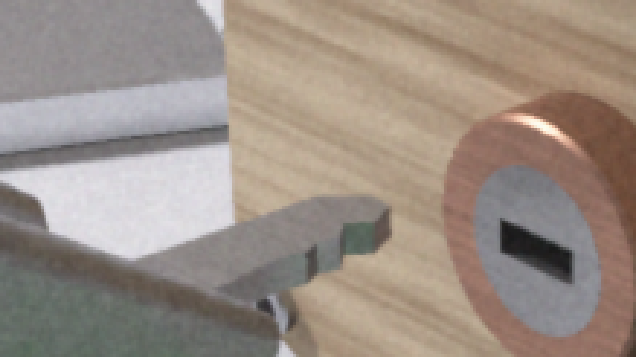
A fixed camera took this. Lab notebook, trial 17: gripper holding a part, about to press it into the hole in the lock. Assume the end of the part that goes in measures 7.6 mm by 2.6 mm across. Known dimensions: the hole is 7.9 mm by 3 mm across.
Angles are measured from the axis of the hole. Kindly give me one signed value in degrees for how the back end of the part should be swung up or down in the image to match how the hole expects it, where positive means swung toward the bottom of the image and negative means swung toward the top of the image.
+2°

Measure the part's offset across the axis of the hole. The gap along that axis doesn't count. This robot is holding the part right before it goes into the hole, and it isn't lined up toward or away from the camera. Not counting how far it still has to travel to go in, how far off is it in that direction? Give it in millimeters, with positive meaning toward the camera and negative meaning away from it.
-6.9 mm

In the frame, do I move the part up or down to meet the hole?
down

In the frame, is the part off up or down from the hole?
up
